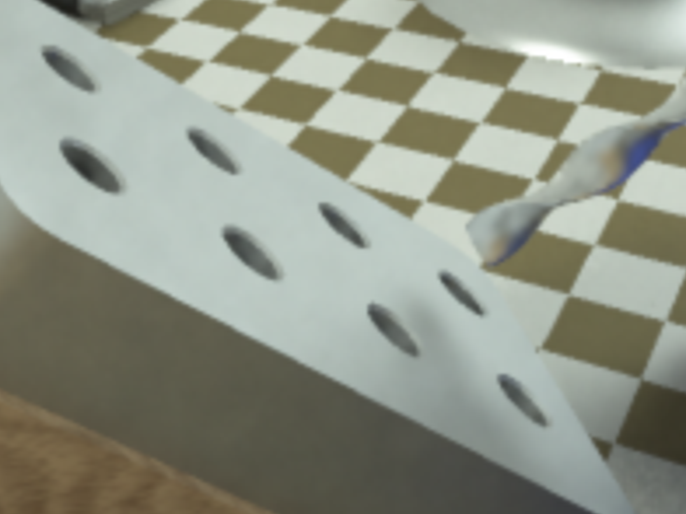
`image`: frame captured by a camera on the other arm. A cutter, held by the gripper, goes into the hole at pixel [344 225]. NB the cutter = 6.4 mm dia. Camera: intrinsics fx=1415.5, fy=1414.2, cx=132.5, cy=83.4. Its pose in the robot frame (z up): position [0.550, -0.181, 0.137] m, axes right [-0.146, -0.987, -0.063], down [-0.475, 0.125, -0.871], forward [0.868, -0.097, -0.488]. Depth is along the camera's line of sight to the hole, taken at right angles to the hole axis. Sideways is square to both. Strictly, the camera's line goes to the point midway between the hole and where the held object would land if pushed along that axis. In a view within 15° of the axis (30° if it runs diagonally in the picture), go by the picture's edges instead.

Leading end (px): (478, 245)
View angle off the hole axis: 73 deg
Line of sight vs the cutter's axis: 71 deg
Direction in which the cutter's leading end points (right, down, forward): [-0.69, 0.58, 0.44]
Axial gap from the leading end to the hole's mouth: 9.3 mm
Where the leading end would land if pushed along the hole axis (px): (427, 299)
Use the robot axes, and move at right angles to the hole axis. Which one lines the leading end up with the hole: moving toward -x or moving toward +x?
+x
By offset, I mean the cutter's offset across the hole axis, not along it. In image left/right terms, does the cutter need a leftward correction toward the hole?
Yes
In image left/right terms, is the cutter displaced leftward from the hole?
No
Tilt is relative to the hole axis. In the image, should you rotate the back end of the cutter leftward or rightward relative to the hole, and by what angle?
Leftward, 12°
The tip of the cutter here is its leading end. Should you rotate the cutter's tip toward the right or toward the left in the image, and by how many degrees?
Toward the right, 12°
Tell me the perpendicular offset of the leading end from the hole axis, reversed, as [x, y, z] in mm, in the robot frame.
[8.0, 8.2, 6.9]
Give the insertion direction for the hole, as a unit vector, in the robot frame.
[0.00, 0.64, -0.77]
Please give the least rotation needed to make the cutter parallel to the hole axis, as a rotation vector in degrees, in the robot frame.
[-6, 9, 7]
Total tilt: 13 deg
